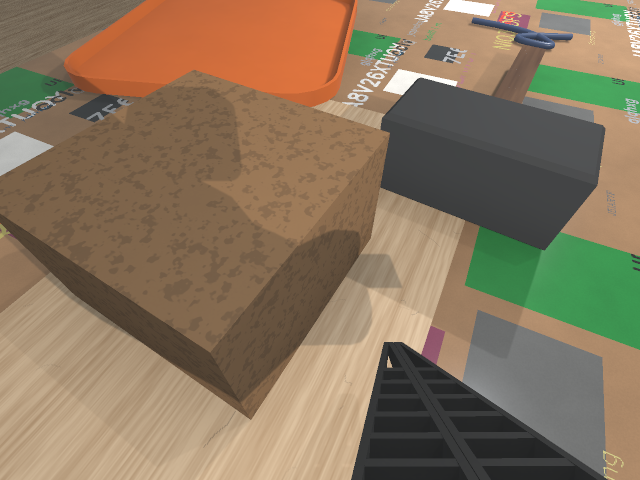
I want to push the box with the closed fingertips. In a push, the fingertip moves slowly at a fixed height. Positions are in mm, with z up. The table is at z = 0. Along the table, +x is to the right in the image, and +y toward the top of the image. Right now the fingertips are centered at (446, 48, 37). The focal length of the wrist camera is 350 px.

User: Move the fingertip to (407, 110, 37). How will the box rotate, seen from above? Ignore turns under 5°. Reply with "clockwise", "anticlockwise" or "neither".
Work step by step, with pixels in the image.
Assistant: The push goes from (392, 347) to (297, 227).
In the image, it goes mostly up.
The center of mass is at (218, 221).
The push's line passes right of the center of mass.
Pushing up, right of the center of mass, turns it counterclockwise.
Answer: anticlockwise
